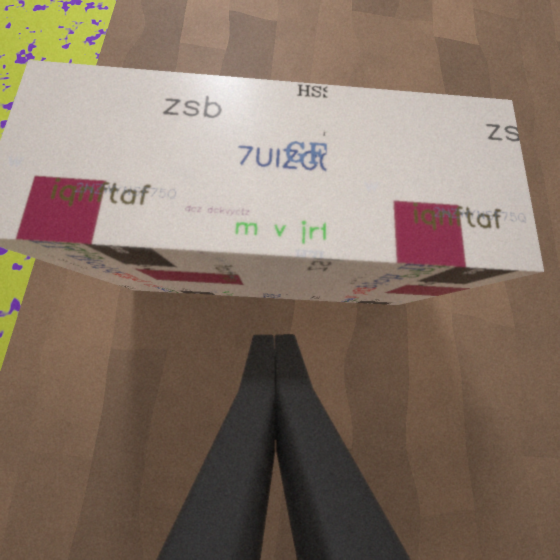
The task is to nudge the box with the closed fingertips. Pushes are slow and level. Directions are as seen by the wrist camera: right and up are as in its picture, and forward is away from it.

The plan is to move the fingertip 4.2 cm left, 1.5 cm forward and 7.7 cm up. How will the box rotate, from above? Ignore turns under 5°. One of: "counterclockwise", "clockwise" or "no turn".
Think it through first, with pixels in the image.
The push goes from (274, 362) to (178, 175).
In the image, it goes mostly up.
The center of mass is at (271, 221). Projected to the push's height, it's at (270, 234).
The push's line passes left of the center of mass.
Pushing up, left of the center of mass, turns it clockwise.
Answer: clockwise
